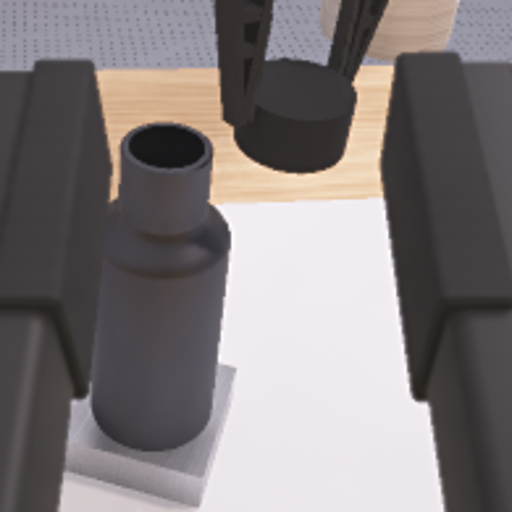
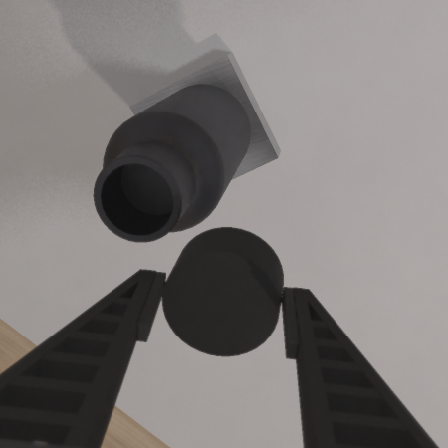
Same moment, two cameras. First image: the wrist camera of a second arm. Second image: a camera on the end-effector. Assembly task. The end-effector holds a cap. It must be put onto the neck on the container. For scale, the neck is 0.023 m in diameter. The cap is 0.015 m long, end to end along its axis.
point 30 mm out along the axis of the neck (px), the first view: [173, 36]
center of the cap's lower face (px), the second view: [229, 277]
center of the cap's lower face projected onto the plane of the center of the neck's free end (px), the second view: [230, 276]
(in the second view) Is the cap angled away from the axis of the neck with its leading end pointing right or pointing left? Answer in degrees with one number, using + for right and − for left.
0
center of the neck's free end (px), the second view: [136, 200]
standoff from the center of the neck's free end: 0.7 mm
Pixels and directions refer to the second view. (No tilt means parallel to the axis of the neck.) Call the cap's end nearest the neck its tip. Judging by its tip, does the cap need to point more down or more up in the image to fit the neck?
down
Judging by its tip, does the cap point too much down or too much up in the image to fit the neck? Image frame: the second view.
up
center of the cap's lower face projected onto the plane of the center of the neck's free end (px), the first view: [288, 143]
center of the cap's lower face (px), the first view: [288, 140]
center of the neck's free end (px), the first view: [166, 146]
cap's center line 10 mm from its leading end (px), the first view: [295, 107]
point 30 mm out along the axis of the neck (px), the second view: [96, 241]
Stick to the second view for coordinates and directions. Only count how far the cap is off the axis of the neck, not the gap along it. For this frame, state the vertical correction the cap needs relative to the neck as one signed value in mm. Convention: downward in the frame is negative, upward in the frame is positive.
+19.5 mm
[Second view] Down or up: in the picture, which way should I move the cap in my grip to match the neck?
up
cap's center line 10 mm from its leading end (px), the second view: [223, 295]
